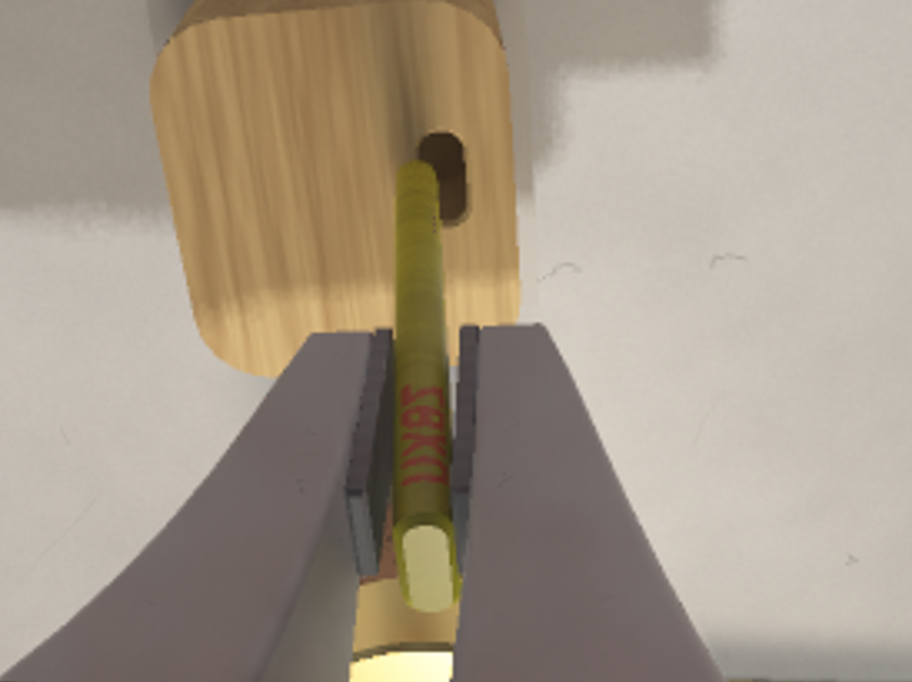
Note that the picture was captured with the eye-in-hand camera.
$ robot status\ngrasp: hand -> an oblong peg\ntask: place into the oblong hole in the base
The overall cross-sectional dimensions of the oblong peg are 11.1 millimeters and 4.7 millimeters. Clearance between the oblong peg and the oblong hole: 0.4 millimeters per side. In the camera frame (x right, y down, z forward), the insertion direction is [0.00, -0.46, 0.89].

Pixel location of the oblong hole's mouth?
(443, 179)

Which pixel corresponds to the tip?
(418, 200)

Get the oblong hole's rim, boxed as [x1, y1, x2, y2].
[417, 133, 468, 223]

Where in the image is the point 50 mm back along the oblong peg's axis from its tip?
(426, 503)

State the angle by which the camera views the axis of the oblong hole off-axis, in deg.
26°

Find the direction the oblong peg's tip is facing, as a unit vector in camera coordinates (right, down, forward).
[-0.01, -0.49, 0.87]

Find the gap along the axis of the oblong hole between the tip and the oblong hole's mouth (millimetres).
1.7 mm

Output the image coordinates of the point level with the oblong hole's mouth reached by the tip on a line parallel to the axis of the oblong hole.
(418, 193)

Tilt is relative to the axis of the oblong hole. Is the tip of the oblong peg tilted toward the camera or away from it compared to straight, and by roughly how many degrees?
Toward the camera, 2°

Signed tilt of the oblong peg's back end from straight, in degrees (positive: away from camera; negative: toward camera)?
+2°

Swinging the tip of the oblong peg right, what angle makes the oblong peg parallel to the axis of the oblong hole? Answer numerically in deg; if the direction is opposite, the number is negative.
1

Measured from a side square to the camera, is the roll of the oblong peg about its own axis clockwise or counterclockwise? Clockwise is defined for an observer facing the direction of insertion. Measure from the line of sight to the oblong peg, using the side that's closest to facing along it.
Counterclockwise

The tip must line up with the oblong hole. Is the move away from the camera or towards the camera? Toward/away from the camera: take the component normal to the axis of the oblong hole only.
Towards
